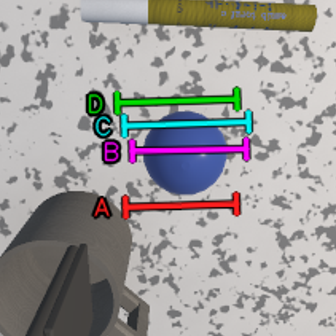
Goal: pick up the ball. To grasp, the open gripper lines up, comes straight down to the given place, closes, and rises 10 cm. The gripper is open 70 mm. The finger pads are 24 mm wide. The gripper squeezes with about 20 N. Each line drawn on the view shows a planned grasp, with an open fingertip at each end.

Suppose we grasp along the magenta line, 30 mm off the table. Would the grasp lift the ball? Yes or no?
Yes
